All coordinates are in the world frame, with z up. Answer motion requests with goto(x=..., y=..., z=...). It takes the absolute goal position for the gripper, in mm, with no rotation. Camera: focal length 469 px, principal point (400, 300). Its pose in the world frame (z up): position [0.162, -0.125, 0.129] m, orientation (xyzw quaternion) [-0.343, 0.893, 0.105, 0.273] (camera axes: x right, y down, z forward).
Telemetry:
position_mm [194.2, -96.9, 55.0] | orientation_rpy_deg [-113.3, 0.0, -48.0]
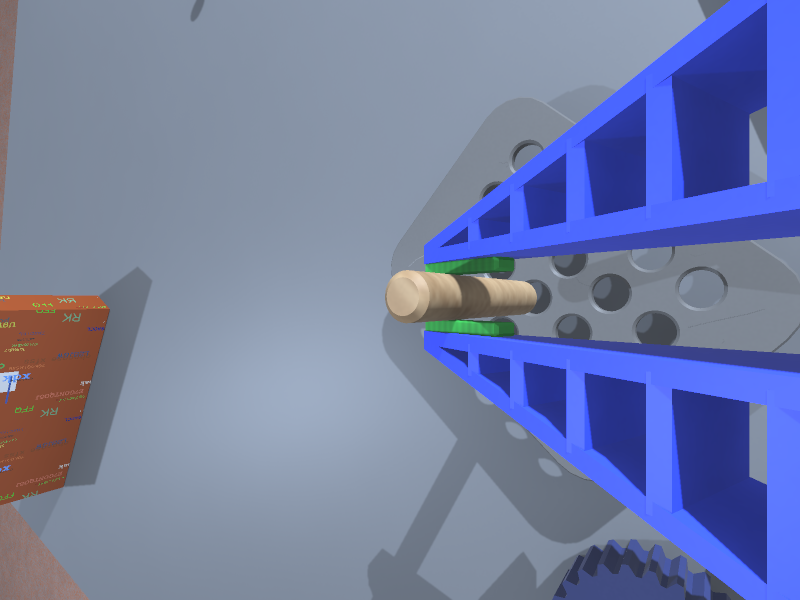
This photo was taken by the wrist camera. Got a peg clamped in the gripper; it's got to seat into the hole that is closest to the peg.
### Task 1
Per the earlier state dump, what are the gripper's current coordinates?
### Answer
[194.2, -96.9, 55.0]
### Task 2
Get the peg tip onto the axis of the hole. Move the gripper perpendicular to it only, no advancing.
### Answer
goto(x=194.2, y=-96.9, z=55.0)
